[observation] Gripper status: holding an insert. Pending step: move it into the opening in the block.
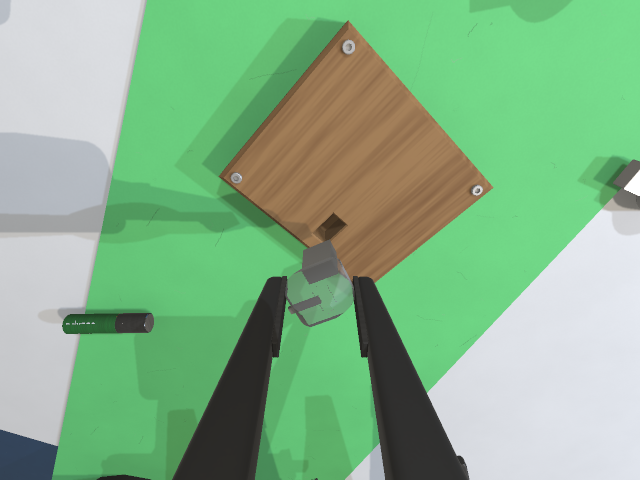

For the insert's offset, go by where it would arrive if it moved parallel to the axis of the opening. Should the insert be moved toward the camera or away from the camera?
toward the camera
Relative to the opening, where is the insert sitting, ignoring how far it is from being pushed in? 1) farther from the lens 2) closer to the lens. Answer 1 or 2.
1
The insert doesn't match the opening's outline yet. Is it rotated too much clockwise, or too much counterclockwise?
It's rotated too much clockwise.
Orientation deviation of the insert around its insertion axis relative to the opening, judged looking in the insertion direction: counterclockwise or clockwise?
clockwise
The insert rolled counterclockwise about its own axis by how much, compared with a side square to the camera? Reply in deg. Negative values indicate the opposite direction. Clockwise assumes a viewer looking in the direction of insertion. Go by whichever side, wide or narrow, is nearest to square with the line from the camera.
+25
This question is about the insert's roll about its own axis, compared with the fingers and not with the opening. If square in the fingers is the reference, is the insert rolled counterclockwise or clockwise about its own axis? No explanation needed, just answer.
Counterclockwise
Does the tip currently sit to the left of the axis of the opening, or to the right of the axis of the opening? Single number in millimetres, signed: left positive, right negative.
+4
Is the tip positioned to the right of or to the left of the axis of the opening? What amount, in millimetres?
Left, 4 mm
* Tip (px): [319, 250]
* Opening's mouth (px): [329, 229]
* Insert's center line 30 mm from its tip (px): [319, 297]
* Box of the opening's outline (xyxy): [312, 213, 346, 244]
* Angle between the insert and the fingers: 0°
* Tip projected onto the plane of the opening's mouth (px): [319, 236]
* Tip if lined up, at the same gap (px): [329, 243]
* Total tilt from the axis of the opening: 0°
